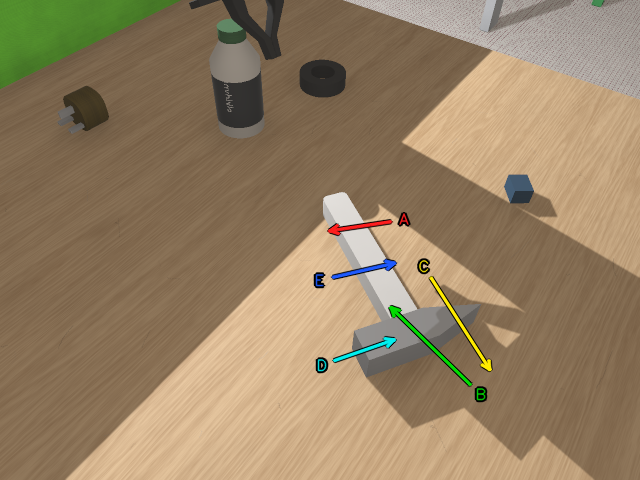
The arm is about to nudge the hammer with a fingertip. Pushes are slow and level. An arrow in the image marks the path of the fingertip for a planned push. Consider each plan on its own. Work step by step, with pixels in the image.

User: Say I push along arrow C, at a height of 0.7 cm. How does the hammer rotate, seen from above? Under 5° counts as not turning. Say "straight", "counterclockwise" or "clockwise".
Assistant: Center of mass: (404, 329)
Path: (431, 277) to (489, 369)
Looking along the push, its line passes 5.1 cm left of the center of mass.
Pushing on the left turns it clockwise.
Answer: clockwise

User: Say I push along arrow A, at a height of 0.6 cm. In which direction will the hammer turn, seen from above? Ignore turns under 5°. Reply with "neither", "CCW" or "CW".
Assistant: Center of mass: (404, 329)
Path: (390, 221) to (330, 230)
Looking along the push, its line passes 12.9 cm right of the center of mass.
Pushing on the right turns it counterclockwise.
Answer: CCW

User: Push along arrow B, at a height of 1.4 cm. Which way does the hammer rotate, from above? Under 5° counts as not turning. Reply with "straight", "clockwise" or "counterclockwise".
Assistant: Center of mass: (404, 329)
Path: (470, 384) to (391, 307)
Looking along the push, its line passes 0.6 cm right of the center of mass.
Pushing on the right turns it counterclockwise.
Answer: counterclockwise
